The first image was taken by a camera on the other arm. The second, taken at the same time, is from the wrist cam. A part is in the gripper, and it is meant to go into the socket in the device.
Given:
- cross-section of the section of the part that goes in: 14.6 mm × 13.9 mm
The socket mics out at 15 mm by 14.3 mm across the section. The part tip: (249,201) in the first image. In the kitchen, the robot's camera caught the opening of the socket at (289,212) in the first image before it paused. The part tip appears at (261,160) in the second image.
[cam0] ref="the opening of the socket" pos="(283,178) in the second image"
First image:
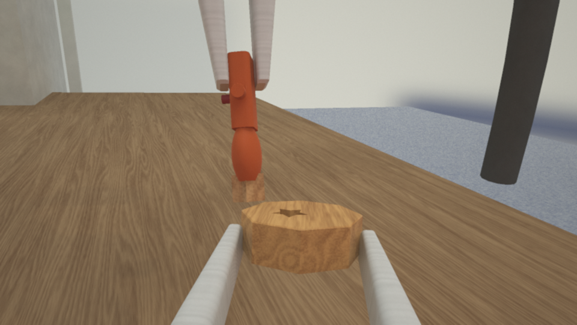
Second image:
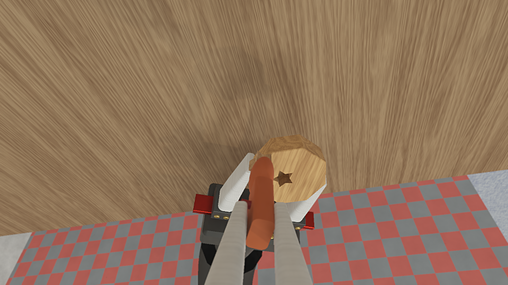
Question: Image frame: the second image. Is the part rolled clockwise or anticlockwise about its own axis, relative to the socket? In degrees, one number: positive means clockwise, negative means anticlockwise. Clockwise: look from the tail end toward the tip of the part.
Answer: 0

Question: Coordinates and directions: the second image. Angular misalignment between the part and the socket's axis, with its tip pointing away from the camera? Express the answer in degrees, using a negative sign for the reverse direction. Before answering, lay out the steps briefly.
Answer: Tip at (261,160)
50 mm back along its center line: (260,210)
If it were straight, that would be at (267,222)
The difference has a component of 11.4 px nearer to the camera
At about 1.39 px/mm, that's 11.4 / 1.39 = 8.2 mm
Its tail end leans asin(8.2 / 50) = 9° that way, so its tip points further from the camera
Answer: 9

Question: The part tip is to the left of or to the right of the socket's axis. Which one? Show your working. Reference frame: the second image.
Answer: Tip at (261,160), socket at (283,178)
Gap along the axis ≈ 1.4 mm
Pushed straight in, it lands at (261,158)
Its miss has a component of 18.7 px to the left
Scale that way ≈ 1.54 px/mm
Offset = 18.7 / 1.54 = 12.1 mm
Answer: Left

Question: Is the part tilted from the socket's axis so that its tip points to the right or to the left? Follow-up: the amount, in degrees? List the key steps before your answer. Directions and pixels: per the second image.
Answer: Tip at (261,160)
50 mm back along its center line: (260,210)
If it were straight, that would be at (267,222)
The difference has a component of 5.0 px to the left
At about 2.06 px/mm, that's 5.0 / 2.06 = 2.4 mm
Its tail end leans asin(2.4 / 50) = 3° that way, so its tip points to the right
Answer: Right, 3°

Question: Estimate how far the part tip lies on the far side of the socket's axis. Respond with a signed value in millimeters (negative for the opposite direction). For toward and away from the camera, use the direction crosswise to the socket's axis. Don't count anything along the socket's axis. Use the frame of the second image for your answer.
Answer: -19.3

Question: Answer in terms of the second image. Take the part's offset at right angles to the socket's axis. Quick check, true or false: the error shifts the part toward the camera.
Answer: True
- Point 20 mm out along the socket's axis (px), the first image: (291,164)
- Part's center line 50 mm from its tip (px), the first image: (242,92)
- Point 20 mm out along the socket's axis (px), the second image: (287,200)
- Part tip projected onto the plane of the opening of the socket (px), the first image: (249,204)

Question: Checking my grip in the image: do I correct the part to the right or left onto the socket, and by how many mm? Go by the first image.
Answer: Right, 17.3 mm

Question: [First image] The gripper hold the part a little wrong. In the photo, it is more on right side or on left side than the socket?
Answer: Left side
